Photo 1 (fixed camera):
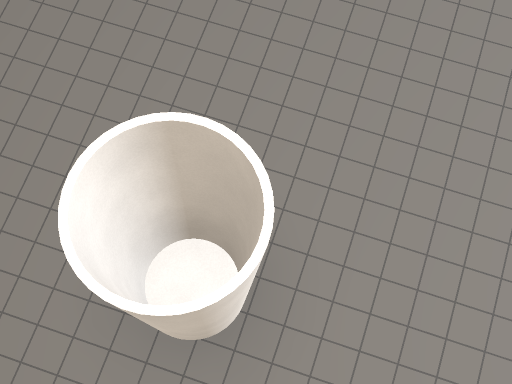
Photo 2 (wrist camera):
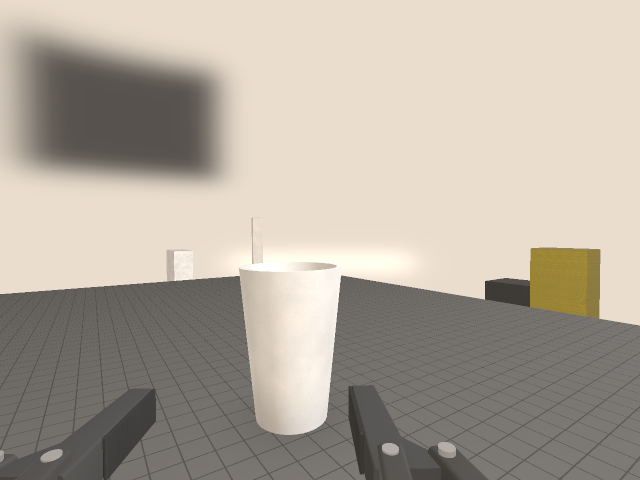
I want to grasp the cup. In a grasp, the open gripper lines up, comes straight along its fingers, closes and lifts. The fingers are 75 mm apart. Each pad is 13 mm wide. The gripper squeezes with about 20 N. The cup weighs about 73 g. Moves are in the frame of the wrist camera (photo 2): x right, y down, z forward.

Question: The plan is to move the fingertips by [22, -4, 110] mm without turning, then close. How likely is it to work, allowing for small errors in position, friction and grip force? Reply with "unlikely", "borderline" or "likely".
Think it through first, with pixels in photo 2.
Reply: Open fingertips: [260, 324] and [365, 323]
Their height above the table: 70 mm
Way in: a finger hits the cup at [256, 321].
Answer: unlikely
